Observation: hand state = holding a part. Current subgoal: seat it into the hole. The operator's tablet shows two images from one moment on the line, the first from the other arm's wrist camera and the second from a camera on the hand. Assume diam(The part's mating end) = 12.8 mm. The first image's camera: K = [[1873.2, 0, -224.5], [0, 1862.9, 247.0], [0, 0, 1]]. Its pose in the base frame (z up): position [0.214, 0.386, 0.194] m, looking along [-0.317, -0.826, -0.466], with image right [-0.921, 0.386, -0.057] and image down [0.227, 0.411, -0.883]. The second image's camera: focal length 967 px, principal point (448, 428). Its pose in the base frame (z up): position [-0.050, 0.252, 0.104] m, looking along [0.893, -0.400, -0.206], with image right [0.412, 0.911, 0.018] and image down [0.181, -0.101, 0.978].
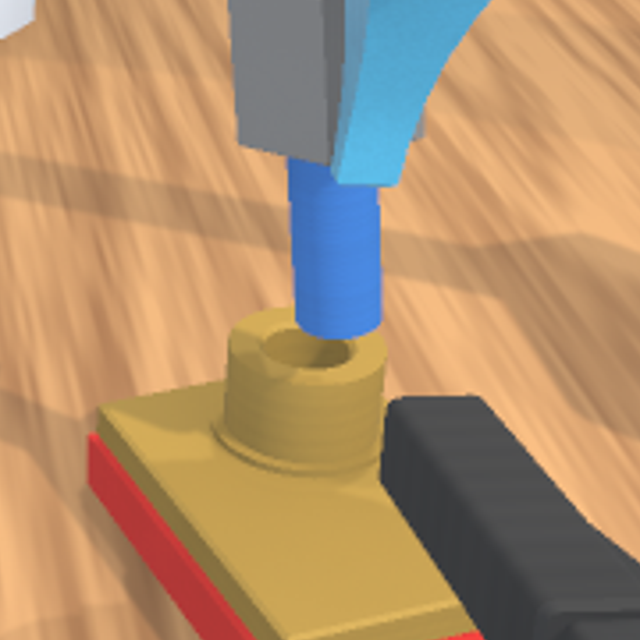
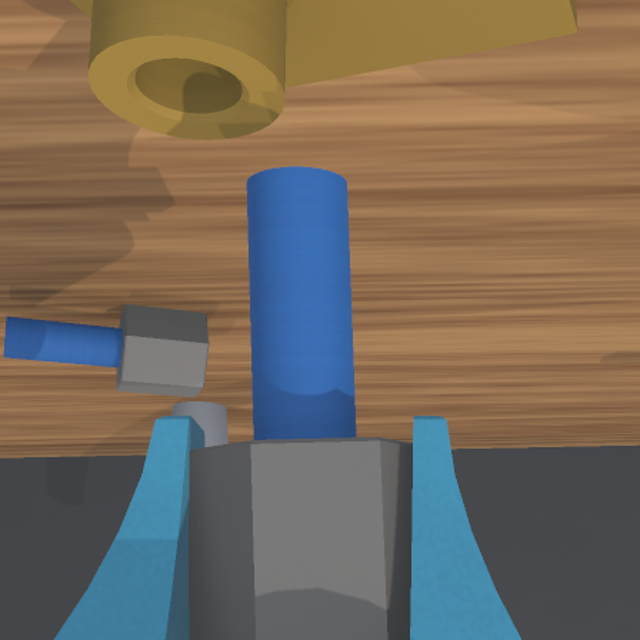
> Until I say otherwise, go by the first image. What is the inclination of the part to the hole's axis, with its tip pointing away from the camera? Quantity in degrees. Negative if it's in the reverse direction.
3
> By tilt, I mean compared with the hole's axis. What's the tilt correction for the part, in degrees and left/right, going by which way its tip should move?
6° left
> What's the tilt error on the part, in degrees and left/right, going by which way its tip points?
6° right
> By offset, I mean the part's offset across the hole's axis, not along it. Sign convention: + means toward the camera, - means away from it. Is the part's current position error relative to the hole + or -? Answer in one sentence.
The error is +.
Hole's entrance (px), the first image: (307, 344)
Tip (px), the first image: (338, 316)
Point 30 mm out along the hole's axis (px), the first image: (321, 178)
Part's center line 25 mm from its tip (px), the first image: (332, 173)
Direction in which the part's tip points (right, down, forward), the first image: [0.18, 0.86, 0.48]
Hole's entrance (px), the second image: (189, 92)
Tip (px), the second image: (297, 184)
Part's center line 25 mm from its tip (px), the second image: (303, 377)
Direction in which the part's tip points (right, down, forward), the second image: [-0.04, -1.00, 0.09]
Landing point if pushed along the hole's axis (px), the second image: (298, 88)
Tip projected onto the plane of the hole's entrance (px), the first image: (331, 391)
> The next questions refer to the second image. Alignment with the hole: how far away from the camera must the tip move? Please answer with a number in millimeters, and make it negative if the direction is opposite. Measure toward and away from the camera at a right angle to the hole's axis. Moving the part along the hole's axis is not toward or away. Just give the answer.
3.7
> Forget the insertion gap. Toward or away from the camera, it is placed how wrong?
Too much toward the camera
